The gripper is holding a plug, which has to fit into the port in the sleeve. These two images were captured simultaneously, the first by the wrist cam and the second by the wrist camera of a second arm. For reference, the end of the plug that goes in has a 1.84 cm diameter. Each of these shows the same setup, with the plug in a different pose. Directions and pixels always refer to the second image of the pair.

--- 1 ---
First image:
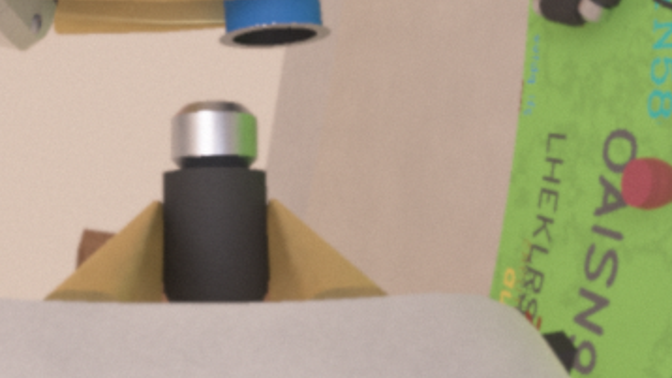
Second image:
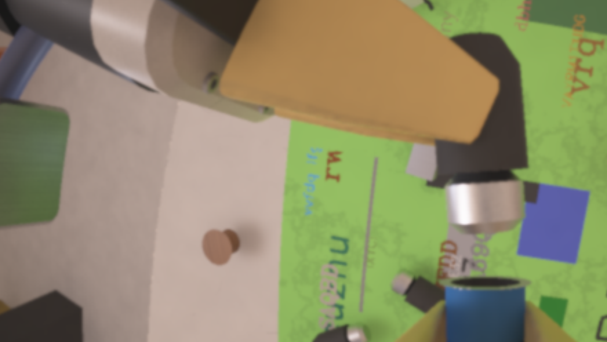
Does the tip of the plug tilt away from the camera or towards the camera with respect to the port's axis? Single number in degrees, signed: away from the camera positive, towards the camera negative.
+2.9

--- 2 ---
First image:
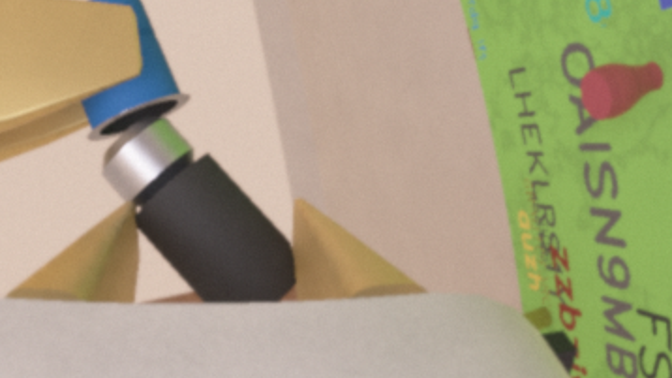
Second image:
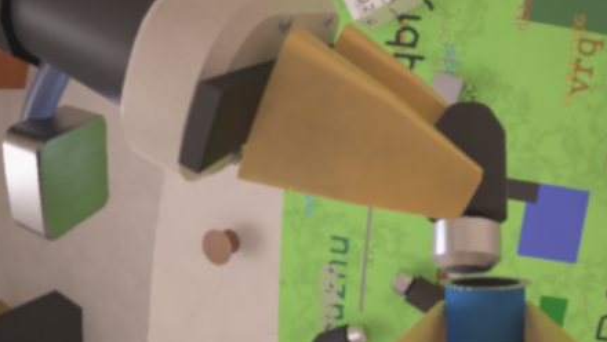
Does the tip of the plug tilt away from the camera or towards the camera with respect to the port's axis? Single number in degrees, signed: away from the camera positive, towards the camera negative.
-18.8
